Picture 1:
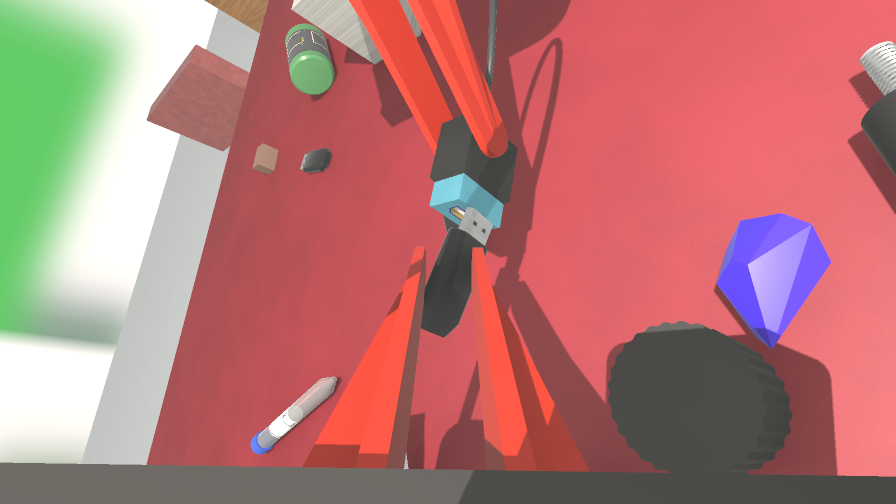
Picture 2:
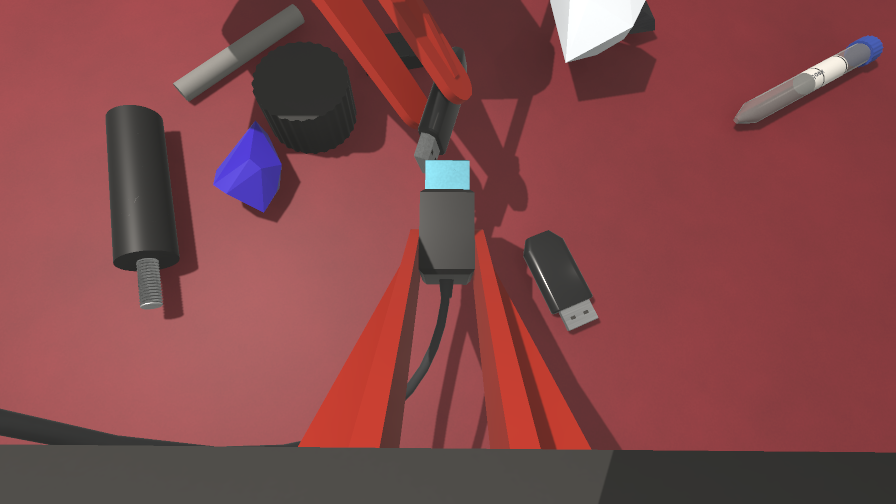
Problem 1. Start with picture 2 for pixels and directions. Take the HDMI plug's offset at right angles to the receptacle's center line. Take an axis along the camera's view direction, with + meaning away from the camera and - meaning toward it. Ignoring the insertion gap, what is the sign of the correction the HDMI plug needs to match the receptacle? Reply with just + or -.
+

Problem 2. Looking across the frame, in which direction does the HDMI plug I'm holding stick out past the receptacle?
To the left.

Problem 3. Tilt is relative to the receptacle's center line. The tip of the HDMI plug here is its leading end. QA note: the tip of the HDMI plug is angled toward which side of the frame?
Left
